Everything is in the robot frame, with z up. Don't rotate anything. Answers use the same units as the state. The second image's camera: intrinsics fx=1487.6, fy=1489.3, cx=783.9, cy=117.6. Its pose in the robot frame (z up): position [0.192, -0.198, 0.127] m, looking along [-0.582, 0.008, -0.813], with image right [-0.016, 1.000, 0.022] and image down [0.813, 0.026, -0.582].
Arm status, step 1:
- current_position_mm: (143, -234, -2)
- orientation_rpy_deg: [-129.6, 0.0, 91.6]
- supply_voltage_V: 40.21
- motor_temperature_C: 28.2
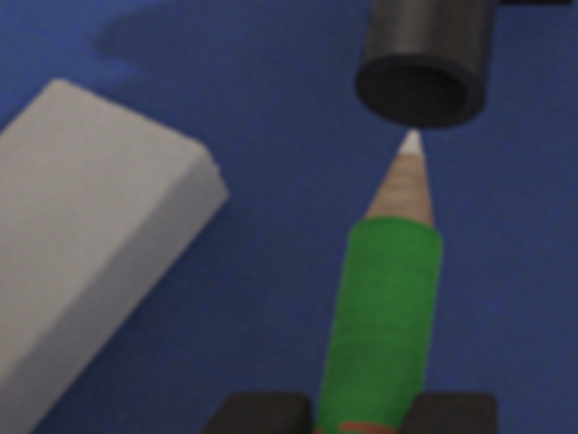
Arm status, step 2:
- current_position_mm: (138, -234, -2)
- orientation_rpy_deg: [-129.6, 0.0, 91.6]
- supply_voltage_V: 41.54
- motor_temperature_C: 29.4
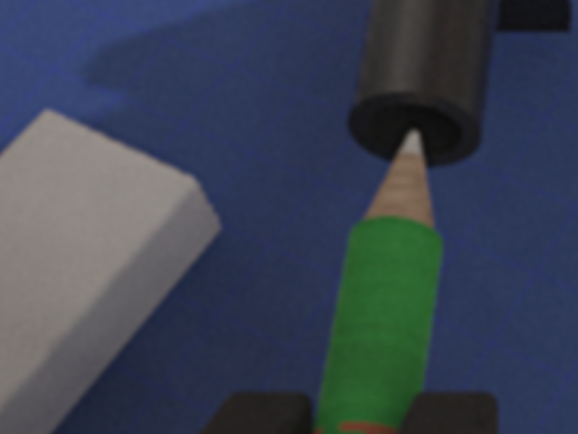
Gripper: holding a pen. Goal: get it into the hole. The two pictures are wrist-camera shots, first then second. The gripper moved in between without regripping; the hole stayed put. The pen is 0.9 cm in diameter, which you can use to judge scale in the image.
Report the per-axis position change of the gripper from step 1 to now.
(-5, 0, 0)

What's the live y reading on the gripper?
-234 mm
